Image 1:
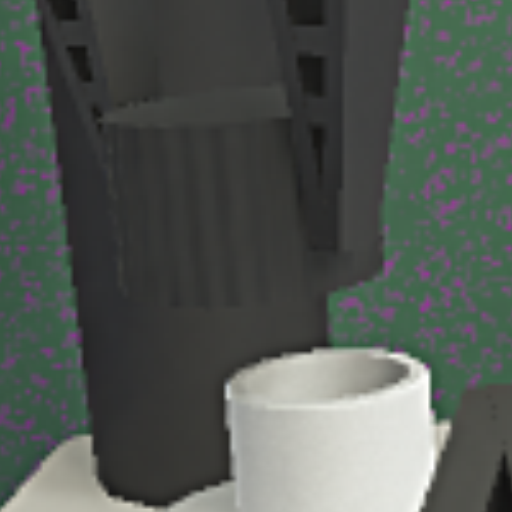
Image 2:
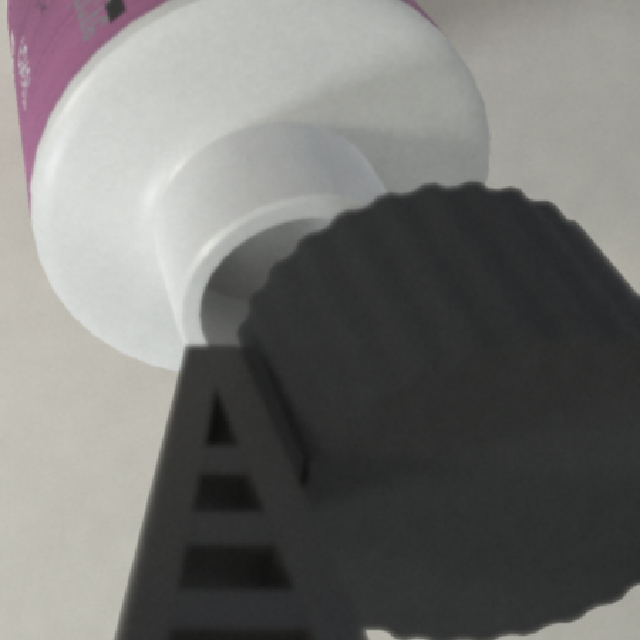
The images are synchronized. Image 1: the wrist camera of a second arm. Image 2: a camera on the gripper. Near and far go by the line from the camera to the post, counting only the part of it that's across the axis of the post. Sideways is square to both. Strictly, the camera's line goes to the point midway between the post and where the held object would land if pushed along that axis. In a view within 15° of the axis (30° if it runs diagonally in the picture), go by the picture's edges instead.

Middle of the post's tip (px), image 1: [326, 376]
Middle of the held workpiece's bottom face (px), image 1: [251, 275]
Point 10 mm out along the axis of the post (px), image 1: [320, 302]
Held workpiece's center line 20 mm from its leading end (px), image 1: [237, 122]
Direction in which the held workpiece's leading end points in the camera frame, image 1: [0.09, 0.96, 0.25]
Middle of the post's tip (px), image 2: [300, 303]
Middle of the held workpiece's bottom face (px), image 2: [415, 339]
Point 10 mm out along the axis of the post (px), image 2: [325, 360]
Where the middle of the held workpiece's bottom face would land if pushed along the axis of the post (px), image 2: [372, 259]
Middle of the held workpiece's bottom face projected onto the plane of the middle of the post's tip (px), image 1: [261, 378]
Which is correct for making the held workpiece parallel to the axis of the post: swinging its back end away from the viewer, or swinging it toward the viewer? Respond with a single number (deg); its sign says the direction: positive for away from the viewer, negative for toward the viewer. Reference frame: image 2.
0
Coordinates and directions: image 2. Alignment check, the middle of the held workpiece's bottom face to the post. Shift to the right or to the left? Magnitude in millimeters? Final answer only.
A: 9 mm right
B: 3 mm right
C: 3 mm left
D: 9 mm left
D
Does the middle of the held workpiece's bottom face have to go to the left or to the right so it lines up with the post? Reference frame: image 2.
Left
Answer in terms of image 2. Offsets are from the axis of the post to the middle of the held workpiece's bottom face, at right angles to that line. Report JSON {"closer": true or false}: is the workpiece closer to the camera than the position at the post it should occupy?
{"closer": true}
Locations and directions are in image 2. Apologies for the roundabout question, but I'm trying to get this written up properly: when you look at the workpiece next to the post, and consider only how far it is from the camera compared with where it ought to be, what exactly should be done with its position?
Move it farther from the camera
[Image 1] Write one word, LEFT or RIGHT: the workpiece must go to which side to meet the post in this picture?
RIGHT
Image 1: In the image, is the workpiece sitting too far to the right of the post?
No
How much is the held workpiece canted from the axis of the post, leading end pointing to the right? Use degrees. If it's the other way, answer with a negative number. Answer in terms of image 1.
0
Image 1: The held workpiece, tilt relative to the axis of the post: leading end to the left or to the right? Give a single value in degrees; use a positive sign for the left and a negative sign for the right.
0
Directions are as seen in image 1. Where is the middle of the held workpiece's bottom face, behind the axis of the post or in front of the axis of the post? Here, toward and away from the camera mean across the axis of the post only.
Behind
